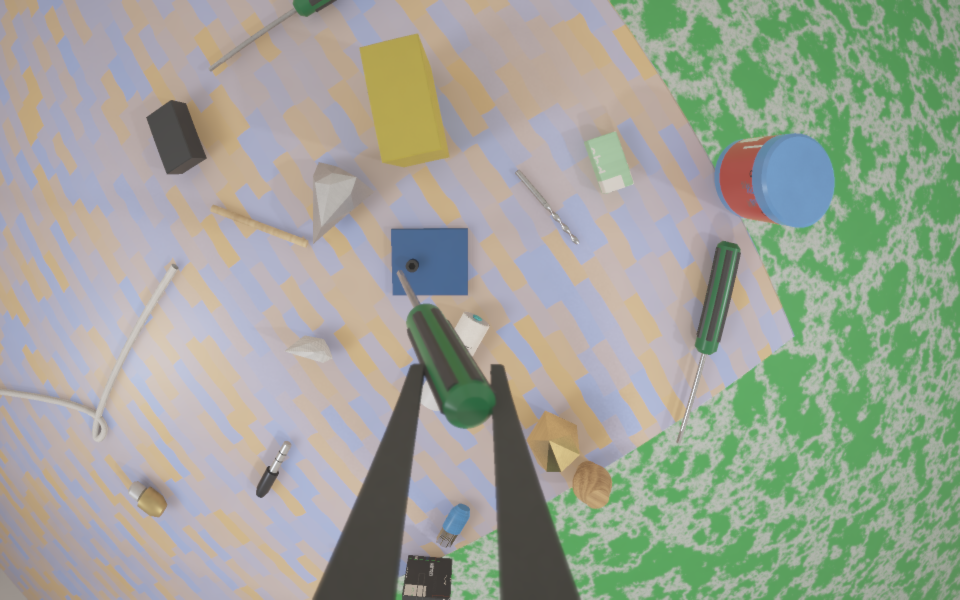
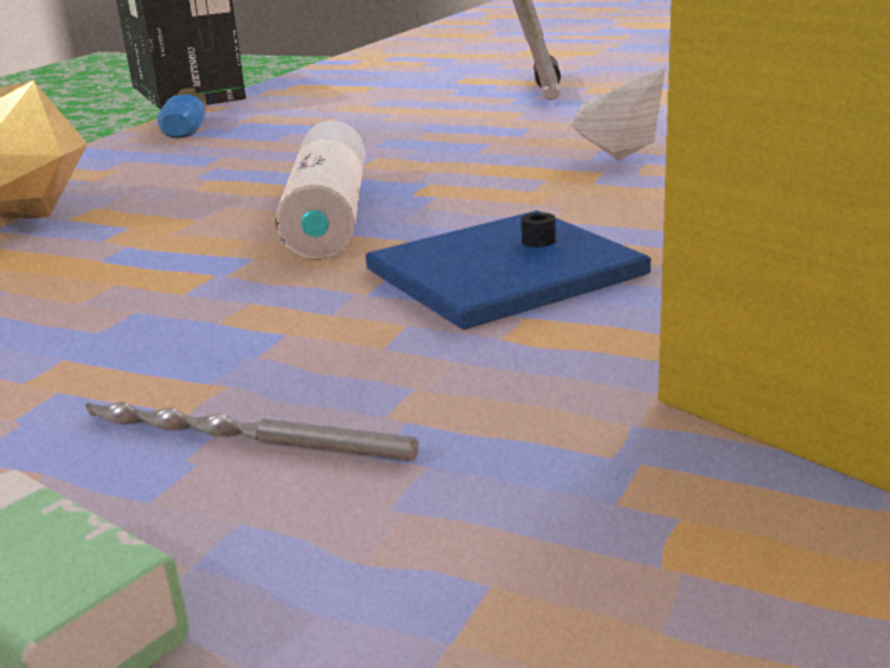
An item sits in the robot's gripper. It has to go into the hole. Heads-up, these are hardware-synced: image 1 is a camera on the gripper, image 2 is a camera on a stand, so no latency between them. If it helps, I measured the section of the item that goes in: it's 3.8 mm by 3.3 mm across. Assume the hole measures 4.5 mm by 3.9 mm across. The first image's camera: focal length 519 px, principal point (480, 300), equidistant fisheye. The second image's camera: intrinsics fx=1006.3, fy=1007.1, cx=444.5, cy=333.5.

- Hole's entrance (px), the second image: (538, 217)

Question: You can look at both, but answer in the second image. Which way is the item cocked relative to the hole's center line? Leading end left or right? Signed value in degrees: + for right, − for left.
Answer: 17

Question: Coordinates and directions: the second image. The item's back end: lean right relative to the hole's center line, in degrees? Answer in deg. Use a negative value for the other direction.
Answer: -17
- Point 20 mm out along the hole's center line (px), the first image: (407, 271)
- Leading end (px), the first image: (400, 272)
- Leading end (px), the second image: (550, 83)
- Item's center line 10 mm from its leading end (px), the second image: (535, 38)
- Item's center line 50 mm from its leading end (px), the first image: (415, 303)

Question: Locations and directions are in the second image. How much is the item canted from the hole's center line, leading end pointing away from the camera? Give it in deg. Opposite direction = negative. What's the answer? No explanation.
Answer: 4

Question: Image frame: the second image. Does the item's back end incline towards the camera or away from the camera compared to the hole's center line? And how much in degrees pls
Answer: Towards, 4 degrees

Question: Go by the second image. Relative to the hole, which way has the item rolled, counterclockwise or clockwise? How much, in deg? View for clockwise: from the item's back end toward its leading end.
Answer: Unclear from this view: probably between 10 degrees clockwise and 26 degrees counterclockwise. A closer look or another angle would help.

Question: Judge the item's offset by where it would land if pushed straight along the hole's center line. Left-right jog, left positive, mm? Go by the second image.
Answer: 3.2 mm

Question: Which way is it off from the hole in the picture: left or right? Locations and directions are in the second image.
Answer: Right
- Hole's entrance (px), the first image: (411, 266)
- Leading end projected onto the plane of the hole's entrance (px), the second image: (552, 215)
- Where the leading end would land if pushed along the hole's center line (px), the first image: (406, 264)
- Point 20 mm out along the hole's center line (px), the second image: (536, 128)
